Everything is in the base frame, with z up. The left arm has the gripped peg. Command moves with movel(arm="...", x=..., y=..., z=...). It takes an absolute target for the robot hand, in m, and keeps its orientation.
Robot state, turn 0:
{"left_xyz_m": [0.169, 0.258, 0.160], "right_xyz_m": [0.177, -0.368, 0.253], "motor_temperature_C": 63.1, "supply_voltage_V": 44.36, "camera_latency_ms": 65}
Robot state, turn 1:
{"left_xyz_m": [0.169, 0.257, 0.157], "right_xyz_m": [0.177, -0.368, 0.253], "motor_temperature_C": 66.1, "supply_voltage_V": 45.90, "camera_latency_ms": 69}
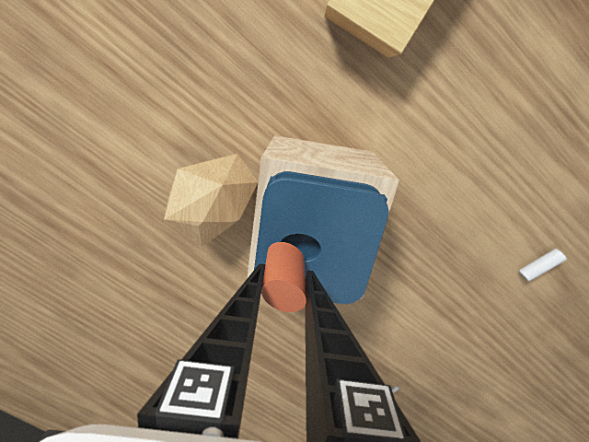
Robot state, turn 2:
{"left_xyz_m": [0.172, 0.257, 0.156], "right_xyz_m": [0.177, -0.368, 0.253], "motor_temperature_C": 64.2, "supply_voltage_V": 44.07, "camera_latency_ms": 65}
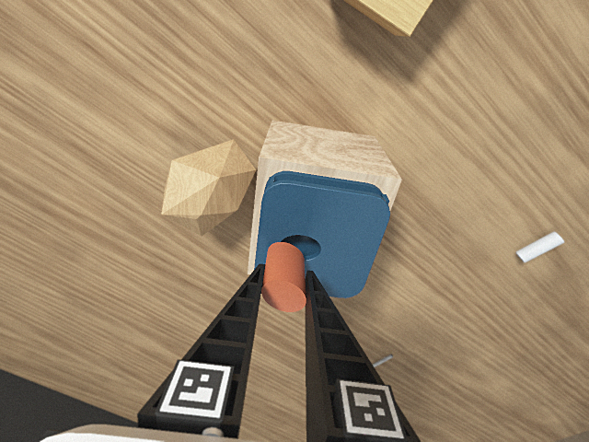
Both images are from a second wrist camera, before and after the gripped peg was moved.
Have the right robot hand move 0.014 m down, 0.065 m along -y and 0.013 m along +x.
movel(arm="right", x=0.190, y=-0.433, z=0.239)
